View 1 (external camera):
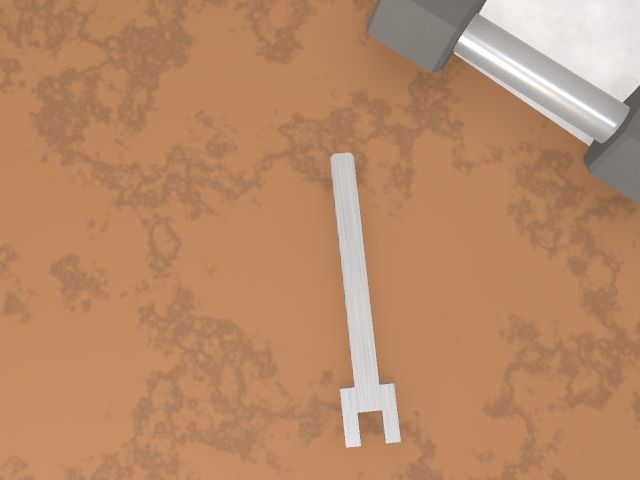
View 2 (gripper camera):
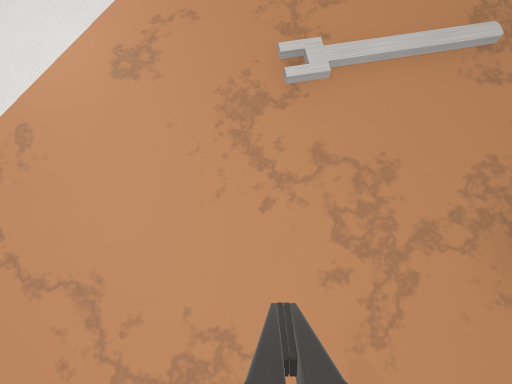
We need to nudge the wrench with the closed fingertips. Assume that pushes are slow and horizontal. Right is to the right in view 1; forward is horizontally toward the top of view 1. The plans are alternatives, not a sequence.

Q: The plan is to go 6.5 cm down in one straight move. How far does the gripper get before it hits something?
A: All the way

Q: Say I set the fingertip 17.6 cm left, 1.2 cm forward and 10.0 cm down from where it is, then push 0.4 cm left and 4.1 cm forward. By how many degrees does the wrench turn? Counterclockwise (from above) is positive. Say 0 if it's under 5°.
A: 0

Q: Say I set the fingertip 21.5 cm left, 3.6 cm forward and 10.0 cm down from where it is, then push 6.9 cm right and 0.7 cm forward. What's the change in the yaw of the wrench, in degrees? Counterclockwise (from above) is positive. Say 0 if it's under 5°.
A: 31

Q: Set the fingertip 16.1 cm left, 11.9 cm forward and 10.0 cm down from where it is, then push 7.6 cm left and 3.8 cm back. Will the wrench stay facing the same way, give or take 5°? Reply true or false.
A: false

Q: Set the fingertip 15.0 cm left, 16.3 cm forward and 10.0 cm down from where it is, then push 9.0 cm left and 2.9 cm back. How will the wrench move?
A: It slides, and turns counterclockwise by about 35° (seen from above).

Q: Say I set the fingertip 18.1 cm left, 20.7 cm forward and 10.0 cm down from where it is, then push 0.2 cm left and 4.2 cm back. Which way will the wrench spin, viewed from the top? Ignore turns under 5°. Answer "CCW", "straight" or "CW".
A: straight
